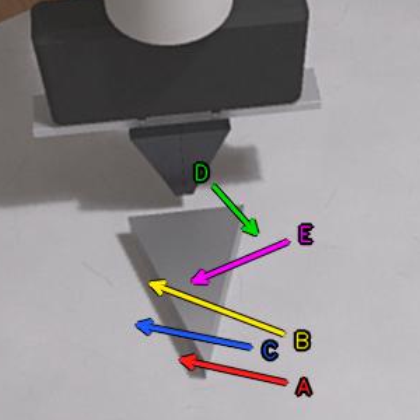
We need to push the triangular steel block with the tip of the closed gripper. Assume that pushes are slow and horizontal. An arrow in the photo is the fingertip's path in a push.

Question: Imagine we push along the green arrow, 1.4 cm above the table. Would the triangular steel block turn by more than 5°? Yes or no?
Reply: Yes
